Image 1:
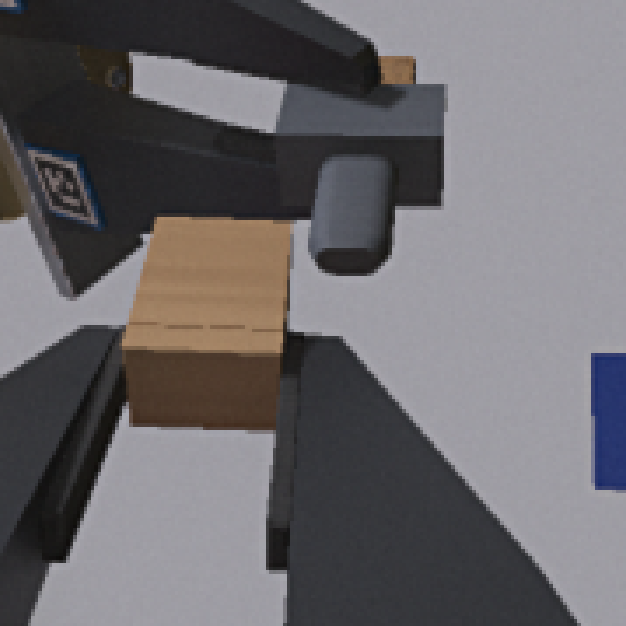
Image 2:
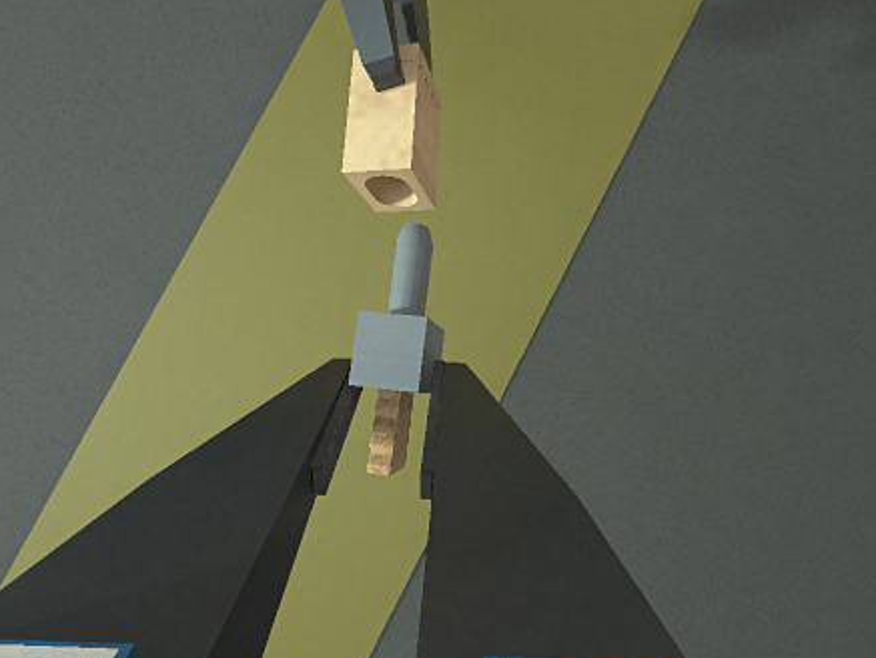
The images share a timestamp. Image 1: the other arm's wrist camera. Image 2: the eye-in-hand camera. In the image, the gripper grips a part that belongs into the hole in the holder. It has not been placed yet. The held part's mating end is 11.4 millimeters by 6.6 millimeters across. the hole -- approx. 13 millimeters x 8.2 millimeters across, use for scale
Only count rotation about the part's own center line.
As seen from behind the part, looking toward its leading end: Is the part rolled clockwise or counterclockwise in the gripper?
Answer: counterclockwise
